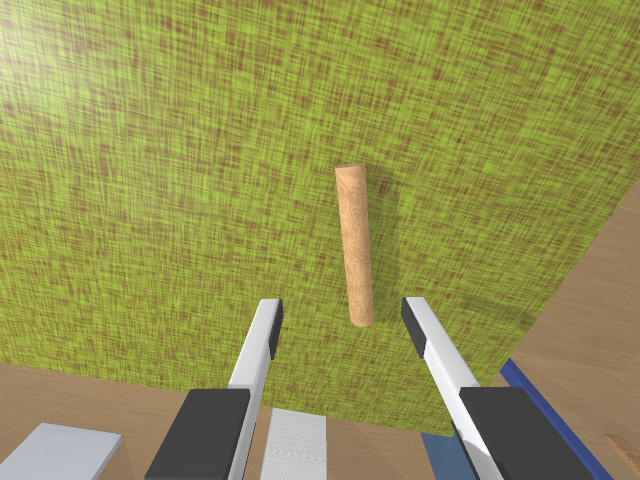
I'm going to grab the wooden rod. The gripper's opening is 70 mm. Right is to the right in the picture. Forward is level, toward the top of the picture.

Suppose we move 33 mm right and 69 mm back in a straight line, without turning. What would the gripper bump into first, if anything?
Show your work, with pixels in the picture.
Path of the gripper's tip: (341, 306) to (386, 387)
Height above the table: 102 mm to 102 mm
Nothing is in the way.
Answer: Nothing
